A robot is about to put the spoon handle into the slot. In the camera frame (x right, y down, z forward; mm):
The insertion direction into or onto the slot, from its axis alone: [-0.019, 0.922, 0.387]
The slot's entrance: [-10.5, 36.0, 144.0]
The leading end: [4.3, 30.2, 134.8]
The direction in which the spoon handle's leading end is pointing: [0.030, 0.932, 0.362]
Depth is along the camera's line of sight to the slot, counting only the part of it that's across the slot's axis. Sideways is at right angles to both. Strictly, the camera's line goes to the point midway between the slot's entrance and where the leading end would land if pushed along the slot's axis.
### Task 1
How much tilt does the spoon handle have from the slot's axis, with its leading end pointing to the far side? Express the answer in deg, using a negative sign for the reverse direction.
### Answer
-1.6
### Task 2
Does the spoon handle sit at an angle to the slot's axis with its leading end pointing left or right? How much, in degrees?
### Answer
Right, 2.8°
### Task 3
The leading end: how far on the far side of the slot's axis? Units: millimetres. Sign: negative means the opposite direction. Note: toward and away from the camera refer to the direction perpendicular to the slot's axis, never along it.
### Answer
-6.4
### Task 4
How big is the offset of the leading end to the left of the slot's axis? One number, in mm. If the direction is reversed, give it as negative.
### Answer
-14.6
